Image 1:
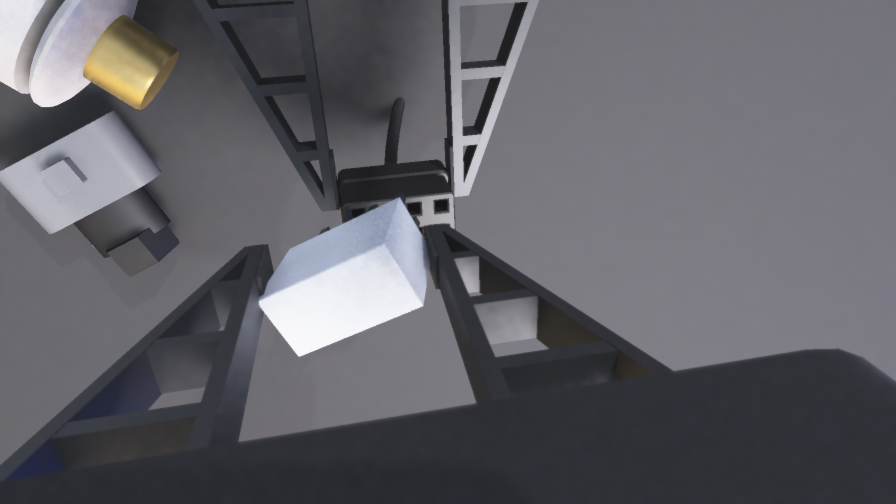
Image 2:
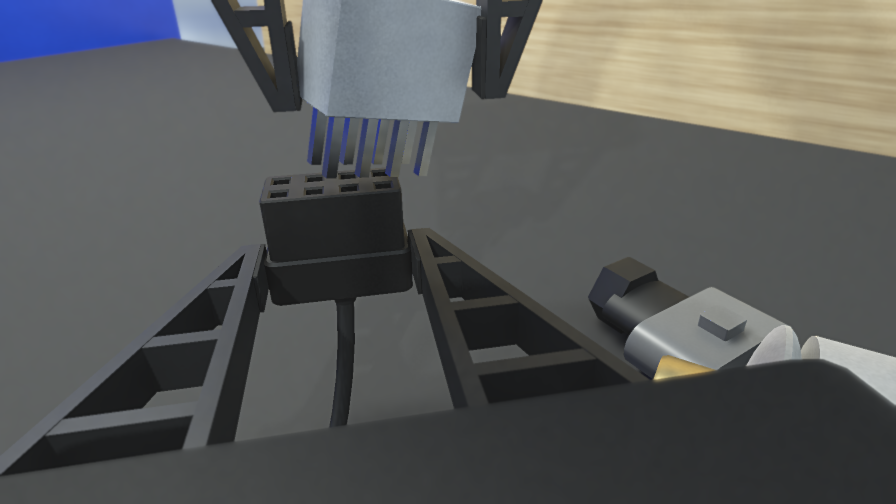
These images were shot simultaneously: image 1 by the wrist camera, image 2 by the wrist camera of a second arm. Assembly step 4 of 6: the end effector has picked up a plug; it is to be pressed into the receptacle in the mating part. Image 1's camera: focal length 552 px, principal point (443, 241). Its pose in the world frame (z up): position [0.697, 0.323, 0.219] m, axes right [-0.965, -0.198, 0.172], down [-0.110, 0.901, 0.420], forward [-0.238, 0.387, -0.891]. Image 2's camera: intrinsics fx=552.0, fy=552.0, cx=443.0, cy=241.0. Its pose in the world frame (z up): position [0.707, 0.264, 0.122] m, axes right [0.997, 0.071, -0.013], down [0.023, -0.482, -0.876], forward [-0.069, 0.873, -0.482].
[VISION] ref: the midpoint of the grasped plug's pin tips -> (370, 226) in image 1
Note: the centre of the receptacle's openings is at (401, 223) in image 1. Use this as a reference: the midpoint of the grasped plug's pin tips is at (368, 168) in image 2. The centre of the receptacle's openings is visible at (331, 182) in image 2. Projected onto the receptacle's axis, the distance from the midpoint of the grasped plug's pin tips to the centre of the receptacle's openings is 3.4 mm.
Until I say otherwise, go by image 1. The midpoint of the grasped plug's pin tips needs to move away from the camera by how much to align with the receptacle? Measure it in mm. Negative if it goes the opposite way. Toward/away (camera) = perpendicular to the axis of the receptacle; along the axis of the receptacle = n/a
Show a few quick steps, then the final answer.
Image 1: leading end at (370, 226), receptacle at (401, 223)
Image 2: leading end at (368, 168), receptacle at (331, 182)
Let g be the gap along the axis, d the offset away from image 1's camera, and s the offset to the right in image 1
s ≈ -8.8 mm
In image 1 it looks -1.5 mm out along the axis: 0.42 g + 0.91 d + 0.06 s = -1.5
In image 2 it looks 2.4 mm out along the axis: 0.93 g + 0.36 d - 0.02 s = 2.4
Solving: g = 3.4 mm, d = -2.6 mm
Final answer: +2.6

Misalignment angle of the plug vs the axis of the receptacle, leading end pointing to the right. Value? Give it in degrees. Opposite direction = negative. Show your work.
Leading end at (370, 226)
30 mm back along its center line: (347, 281)
If it were straight, that would be at (377, 278)
The difference has a component of 30.1 px to the left
At about 4.33 px/mm, that's 30.1 / 4.33 = 7.0 mm
Its back end leans asin(7.0 / 30) = 13° that way, so its leading end points to the right
Final answer: +13

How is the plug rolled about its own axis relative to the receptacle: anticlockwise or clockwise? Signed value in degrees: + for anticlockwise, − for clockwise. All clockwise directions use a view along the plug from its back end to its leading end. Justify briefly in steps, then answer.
Across its leading end, its midline runs from (360, 211) to (379, 241)
Matched to the receptacle, that would run from (368, 209) to (372, 242)
So it's rolled about 25° anticlockwise
Final answer: +25

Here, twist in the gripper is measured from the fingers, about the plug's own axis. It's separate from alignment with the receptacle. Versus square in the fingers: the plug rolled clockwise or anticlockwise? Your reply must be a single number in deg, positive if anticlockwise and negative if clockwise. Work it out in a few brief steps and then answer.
Across its leading end, its midline runs from (360, 211) to (379, 241)
Square in the fingers, that would run from (368, 209) to (372, 242)
So it's rolled about 25° anticlockwise
Final answer: +25

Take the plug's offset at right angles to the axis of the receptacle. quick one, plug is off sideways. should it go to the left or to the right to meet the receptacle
to the right

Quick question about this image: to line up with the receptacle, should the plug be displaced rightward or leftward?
It should be displaced rightward.

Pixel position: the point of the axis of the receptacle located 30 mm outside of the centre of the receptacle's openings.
(414, 273)

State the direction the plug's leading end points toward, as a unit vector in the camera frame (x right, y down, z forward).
[0.06, -0.45, 0.89]

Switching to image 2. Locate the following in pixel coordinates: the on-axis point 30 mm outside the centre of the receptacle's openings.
(315, 51)

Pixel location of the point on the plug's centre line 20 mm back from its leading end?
(382, 83)

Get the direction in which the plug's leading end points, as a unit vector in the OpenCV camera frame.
[-0.21, 0.88, 0.42]

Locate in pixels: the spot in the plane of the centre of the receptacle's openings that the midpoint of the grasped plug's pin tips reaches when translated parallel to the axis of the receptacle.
(370, 182)

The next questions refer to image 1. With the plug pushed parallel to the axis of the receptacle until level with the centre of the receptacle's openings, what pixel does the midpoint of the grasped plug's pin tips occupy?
(369, 221)
